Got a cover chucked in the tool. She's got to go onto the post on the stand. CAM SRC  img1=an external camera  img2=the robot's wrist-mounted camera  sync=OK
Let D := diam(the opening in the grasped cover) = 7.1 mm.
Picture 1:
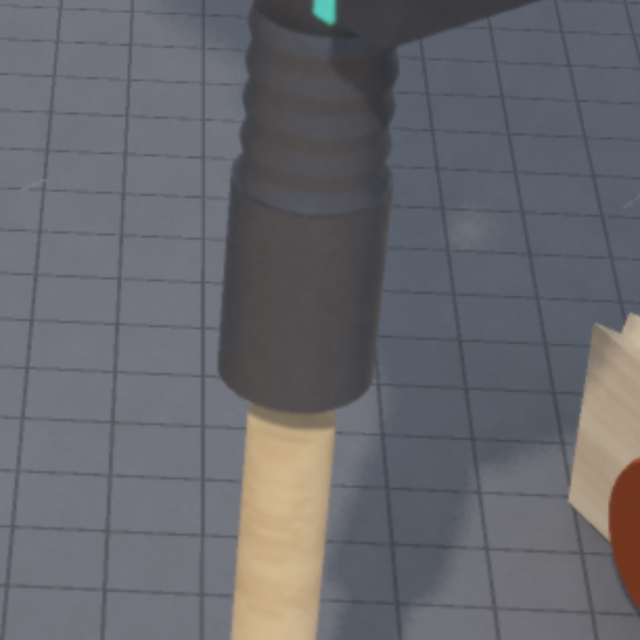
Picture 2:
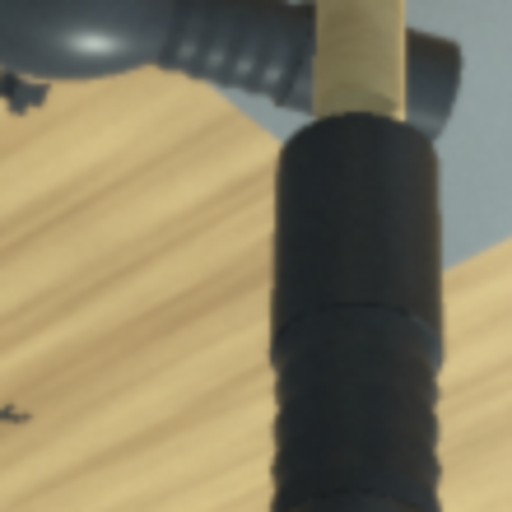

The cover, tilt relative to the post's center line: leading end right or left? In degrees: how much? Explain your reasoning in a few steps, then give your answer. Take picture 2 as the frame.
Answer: Leading end at (357, 165)
20 mm back along its center line: (356, 397)
If it were straight, that would be at (355, 397)
The difference has a component of 0.9 px right
At about 15.58 px/mm, that's 0.9 / 15.58 = 0.1 mm
Its rear end leans asin(0.1 / 20) = 0° that way
Answer: 0°
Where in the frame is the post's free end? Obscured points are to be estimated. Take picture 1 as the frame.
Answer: (291, 418)
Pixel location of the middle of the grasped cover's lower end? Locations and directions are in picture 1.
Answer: (295, 371)
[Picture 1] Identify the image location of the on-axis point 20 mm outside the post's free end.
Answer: (311, 186)
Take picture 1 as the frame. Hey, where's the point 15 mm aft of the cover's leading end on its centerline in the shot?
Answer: (310, 196)
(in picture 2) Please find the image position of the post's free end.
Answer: (359, 121)
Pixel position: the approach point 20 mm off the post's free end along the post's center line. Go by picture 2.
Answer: (356, 346)
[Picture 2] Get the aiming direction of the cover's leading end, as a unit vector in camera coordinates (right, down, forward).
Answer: [0.03, -0.79, 0.62]
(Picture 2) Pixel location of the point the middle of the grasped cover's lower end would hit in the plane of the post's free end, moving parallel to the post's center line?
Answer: (358, 121)
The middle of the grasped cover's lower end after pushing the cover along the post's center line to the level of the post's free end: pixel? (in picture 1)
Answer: (291, 417)
